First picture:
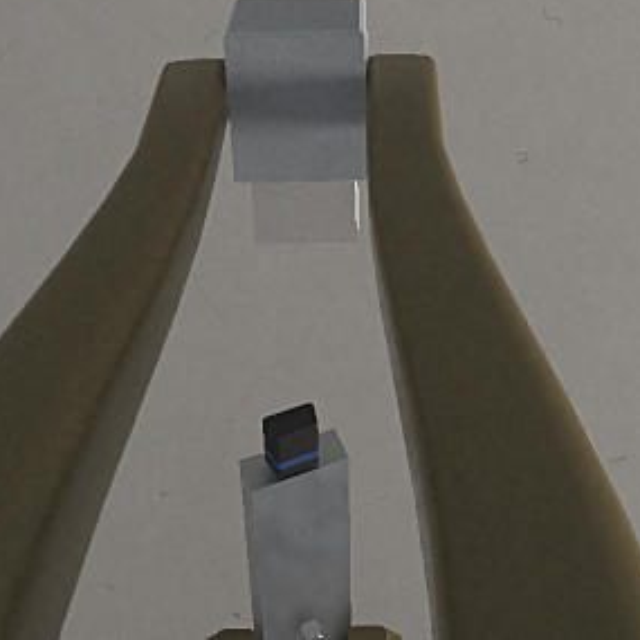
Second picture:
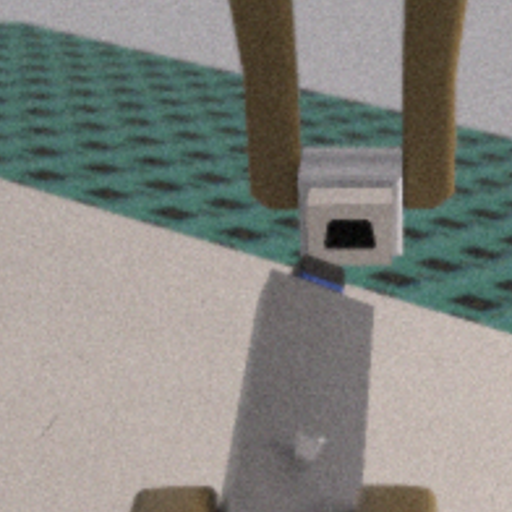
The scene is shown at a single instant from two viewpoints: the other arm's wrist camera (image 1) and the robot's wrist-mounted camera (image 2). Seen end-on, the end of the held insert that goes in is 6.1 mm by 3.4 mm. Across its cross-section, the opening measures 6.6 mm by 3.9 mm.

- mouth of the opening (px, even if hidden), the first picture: x=308, y=223
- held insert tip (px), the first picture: x=292, y=420
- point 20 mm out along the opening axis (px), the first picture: x=316, y=379
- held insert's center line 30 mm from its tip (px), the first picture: x=300, y=581
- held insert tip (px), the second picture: x=319, y=272
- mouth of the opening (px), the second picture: x=349, y=234
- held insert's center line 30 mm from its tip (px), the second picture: x=299, y=433
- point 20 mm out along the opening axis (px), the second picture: x=345, y=286
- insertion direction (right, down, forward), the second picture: [0.00, -0.46, 0.89]
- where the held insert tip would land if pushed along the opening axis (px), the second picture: x=327, y=213
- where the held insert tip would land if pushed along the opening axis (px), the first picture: x=280, y=237
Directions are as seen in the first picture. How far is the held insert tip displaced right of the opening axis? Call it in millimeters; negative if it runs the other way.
-3.0
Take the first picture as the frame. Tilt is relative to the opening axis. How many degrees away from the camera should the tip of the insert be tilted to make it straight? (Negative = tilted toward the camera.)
12°
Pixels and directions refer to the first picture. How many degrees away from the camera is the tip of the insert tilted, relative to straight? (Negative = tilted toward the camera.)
-12°
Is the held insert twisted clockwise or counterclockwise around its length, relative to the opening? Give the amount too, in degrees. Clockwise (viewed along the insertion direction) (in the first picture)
clockwise, 23 deg
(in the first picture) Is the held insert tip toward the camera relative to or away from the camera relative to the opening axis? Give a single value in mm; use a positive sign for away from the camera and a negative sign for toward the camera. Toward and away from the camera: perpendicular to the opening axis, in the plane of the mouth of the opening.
-2.5
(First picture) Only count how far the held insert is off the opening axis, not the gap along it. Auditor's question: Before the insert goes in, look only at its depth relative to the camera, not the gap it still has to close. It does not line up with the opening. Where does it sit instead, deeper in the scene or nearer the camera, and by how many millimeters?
Nearer the camera, 2.5 mm
